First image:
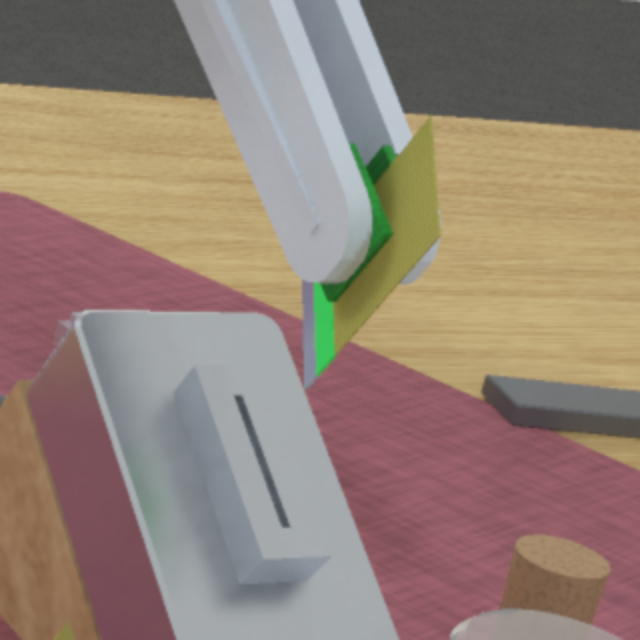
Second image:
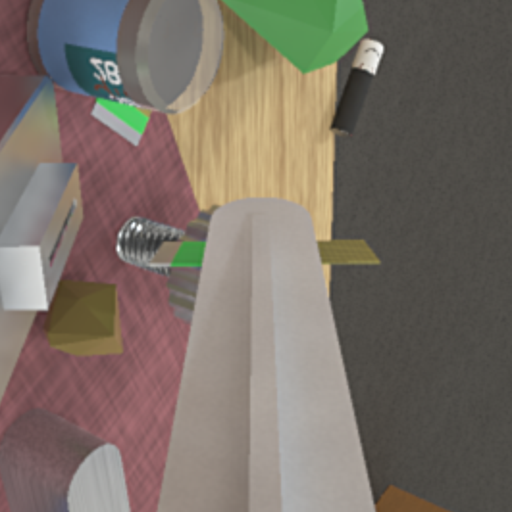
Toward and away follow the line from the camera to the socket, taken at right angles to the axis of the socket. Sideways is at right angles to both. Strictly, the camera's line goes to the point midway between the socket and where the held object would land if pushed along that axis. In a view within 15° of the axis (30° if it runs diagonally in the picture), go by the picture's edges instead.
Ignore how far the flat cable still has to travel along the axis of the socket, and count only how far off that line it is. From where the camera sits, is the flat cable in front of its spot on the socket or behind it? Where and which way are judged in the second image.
in front
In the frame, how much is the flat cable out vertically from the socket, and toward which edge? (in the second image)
4.9 mm, toward the bottom edge
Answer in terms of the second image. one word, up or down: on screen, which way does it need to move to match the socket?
up
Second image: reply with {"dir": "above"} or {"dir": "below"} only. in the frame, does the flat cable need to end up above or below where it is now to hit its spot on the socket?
{"dir": "above"}
